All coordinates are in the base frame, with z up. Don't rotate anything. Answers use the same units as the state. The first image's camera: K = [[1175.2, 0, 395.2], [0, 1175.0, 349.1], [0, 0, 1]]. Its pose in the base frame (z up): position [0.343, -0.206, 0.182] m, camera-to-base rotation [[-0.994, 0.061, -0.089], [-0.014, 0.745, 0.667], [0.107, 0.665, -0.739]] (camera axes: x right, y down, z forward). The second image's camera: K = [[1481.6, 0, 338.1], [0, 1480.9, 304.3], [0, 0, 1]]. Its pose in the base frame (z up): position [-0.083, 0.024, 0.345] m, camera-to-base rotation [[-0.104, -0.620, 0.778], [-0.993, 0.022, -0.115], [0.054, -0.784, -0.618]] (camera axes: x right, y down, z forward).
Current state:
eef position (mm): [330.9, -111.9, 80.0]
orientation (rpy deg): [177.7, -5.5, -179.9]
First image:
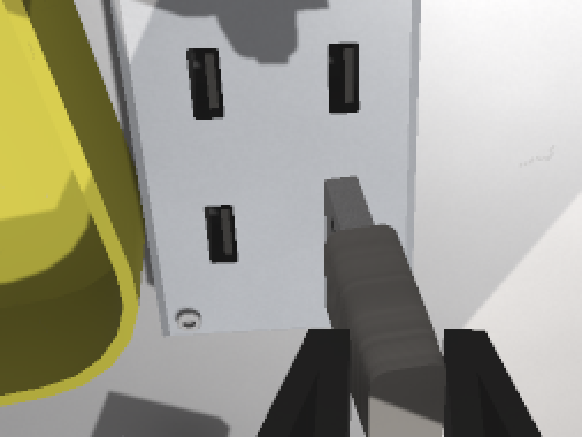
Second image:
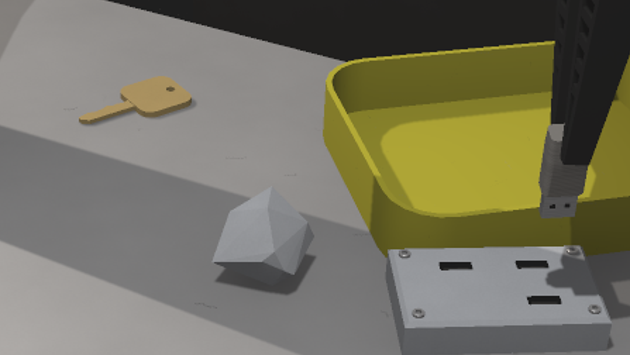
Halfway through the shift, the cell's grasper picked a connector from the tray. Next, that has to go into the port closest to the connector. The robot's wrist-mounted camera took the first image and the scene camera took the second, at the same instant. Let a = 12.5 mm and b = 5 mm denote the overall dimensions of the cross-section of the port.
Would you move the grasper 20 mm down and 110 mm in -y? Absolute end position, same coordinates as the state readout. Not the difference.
[330.9, -221.9, 60.0]
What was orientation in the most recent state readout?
[177.7, -5.5, -179.9]
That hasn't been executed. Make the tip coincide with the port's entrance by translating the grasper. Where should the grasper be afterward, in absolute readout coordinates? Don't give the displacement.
[327.8, -111.9, 43.7]
